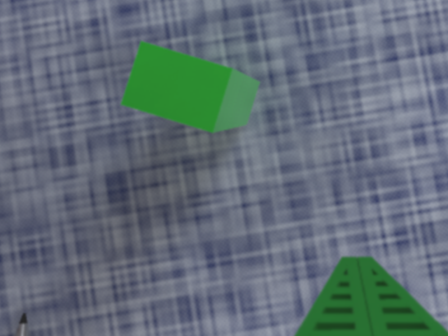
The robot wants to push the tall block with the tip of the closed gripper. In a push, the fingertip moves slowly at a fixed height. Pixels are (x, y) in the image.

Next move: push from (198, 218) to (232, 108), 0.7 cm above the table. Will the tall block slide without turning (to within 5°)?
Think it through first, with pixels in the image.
In the image, it goes mostly up.
The center of mass is at (204, 90). Projected to the push's height, it's at (220, 93).
The push's line passes right of the center of mass.
Pushing up, right of the center of mass, turns it counterclockwise.
Answer: No.
